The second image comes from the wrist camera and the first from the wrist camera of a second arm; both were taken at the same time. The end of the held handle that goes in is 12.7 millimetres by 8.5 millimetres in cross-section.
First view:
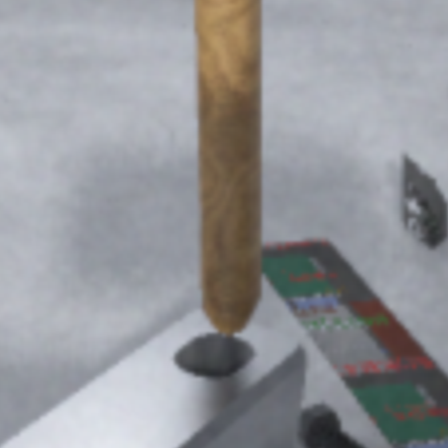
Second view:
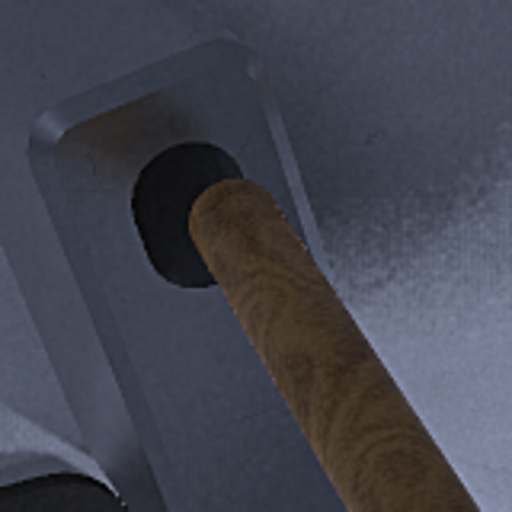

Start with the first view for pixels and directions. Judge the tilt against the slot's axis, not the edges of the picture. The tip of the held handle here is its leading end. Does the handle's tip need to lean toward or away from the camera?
It needs to lean away from the camera.
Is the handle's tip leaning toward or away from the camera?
It's leaning toward the camera.
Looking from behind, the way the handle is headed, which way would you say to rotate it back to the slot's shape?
Clockwise.
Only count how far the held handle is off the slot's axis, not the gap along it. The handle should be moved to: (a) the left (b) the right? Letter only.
a
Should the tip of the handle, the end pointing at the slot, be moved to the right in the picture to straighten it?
No
